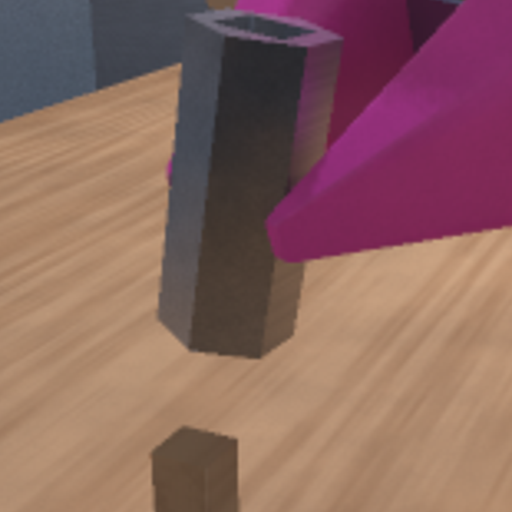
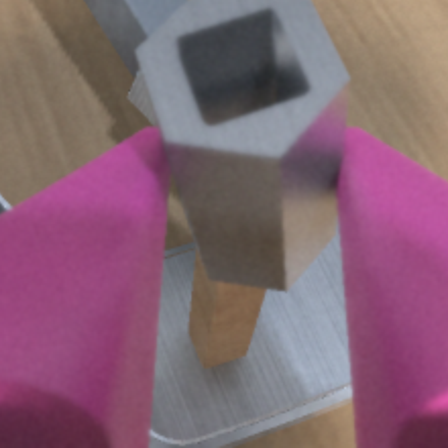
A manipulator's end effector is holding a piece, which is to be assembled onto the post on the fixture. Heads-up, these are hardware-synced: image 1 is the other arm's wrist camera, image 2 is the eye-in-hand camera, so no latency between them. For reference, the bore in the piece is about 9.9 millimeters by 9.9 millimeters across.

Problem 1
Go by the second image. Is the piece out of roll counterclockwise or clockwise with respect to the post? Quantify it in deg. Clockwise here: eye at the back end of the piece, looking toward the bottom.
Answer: Clockwise, 2°
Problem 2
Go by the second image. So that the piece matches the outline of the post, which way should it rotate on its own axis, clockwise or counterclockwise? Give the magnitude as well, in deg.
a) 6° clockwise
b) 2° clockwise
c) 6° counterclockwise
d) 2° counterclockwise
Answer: d
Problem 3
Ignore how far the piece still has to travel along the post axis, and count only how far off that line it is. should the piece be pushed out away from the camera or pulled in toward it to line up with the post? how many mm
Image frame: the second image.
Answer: pushed out away from the camera, 6.8 mm
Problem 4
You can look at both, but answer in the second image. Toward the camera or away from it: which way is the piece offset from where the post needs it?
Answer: Toward
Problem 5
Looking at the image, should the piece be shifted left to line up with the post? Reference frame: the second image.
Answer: Yes
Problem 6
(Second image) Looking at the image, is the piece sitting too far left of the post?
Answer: No
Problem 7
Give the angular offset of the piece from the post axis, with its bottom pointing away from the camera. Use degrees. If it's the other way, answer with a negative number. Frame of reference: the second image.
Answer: 6
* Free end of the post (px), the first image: (194, 446)
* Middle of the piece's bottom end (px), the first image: (225, 329)
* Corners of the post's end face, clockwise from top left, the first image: (148, 453), (182, 425), (239, 438), (207, 468)
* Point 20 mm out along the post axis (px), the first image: (189, 315)
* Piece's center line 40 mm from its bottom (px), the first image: (264, 35)
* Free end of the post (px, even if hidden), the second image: (240, 225)
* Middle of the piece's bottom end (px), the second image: (259, 225)
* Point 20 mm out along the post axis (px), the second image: (252, 161)
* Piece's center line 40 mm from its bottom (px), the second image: (241, 71)
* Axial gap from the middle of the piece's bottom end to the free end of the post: 15.6 mm
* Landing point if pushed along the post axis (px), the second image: (248, 269)
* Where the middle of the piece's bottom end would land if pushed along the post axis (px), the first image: (227, 427)
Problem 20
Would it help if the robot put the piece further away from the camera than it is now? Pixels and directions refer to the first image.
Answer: No
